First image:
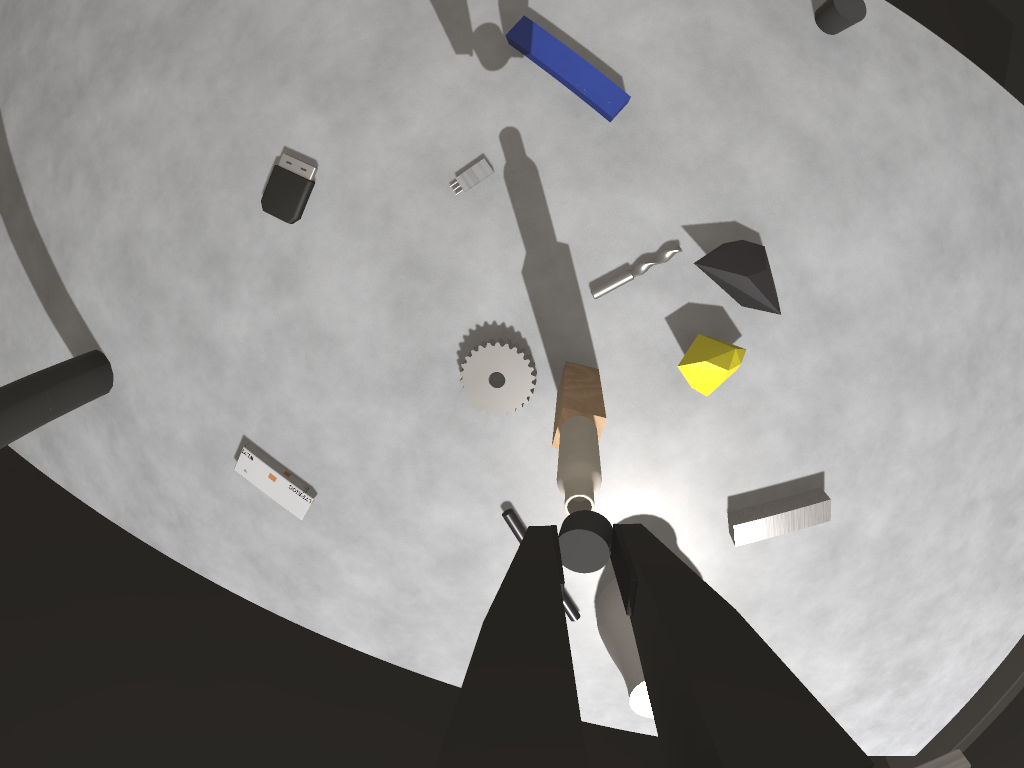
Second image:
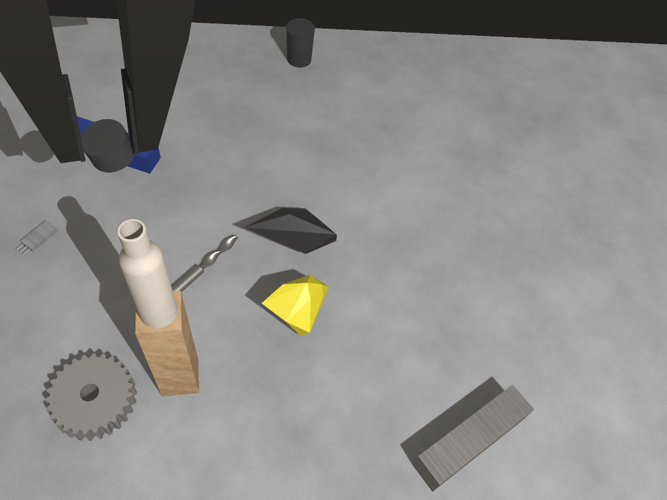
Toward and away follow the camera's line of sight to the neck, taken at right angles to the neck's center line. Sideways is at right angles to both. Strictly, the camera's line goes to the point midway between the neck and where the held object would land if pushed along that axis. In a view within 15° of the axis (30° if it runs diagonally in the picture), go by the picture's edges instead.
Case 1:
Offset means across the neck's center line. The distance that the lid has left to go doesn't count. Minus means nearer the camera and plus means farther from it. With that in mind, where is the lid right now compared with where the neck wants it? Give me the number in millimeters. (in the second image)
+12 mm

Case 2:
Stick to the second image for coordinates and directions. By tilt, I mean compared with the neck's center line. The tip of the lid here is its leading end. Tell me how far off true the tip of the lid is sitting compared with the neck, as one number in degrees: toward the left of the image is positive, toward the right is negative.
-9°

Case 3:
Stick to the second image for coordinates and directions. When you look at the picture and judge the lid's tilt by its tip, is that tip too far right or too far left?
The tip is too far right.

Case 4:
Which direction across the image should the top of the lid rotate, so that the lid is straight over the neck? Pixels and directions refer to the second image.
Right
